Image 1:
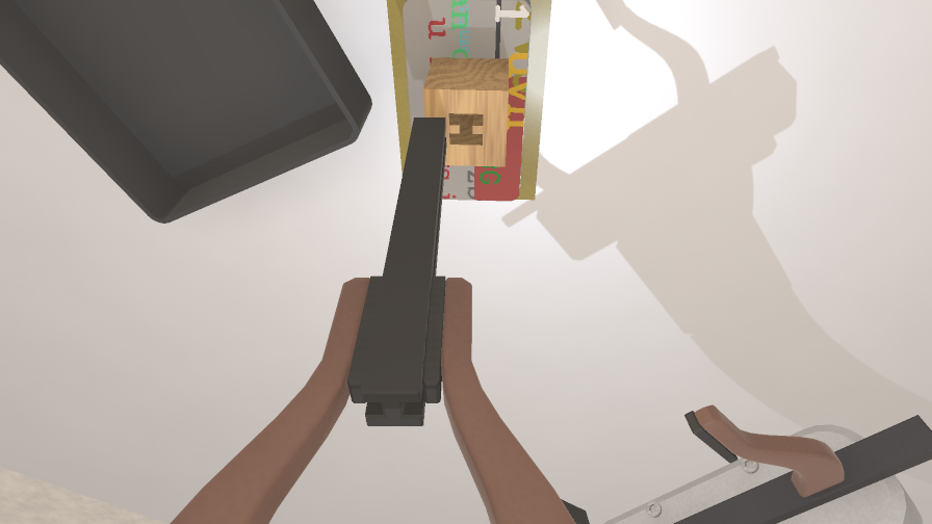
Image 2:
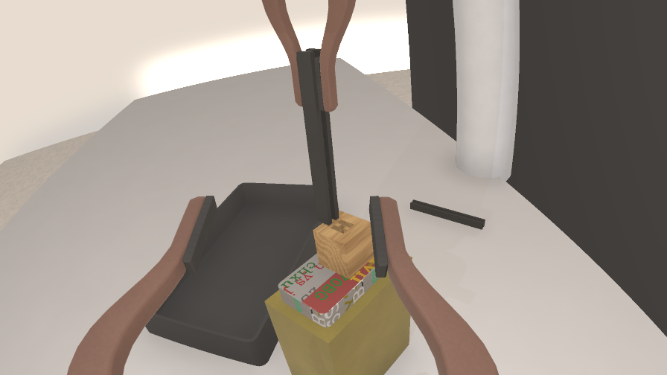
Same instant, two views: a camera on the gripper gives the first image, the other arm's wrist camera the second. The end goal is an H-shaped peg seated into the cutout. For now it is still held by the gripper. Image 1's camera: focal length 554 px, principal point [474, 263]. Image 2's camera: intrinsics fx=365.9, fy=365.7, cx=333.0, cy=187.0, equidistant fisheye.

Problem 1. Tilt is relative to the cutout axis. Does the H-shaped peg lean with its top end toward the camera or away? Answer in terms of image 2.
toward
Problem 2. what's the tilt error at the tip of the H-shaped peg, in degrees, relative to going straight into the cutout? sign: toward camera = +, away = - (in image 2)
-2°
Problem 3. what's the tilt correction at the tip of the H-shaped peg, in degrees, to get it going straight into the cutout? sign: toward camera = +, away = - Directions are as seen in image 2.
+2°
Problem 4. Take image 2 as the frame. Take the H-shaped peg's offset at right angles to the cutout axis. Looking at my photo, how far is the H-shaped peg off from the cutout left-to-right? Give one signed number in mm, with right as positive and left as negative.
-6.4 mm
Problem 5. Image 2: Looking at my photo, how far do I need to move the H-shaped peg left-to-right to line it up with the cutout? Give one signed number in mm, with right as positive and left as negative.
+6.4 mm
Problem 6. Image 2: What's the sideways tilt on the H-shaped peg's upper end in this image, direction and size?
Right, 2°
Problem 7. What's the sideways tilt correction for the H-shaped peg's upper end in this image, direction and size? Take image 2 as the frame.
Left, 2°
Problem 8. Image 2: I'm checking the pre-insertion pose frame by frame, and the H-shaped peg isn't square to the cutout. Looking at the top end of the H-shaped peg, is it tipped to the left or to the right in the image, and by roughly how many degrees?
To the right, about 2°
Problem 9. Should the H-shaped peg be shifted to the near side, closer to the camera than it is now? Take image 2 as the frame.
Yes
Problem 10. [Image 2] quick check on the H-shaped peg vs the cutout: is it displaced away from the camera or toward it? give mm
away from the camera, 6.0 mm
